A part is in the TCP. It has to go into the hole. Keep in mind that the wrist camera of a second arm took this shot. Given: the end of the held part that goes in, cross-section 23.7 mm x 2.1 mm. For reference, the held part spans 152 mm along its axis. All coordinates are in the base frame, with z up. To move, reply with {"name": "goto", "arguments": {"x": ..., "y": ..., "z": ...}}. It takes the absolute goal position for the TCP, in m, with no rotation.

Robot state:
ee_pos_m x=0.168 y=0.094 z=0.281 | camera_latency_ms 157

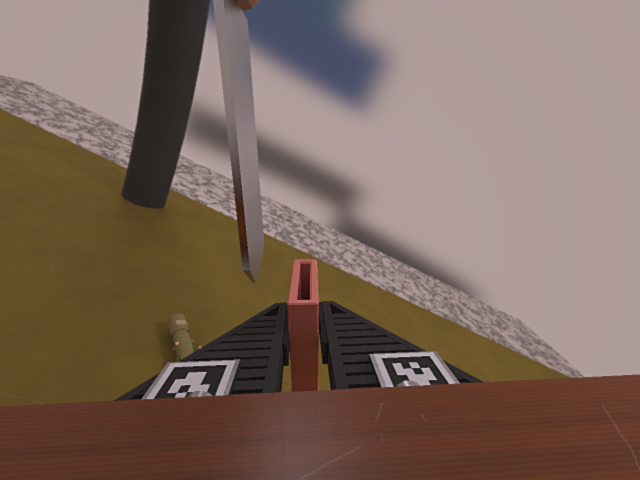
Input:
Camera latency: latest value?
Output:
157 ms

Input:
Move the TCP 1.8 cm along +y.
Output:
{"name": "goto", "arguments": {"x": 0.168, "y": 0.112, "z": 0.281}}
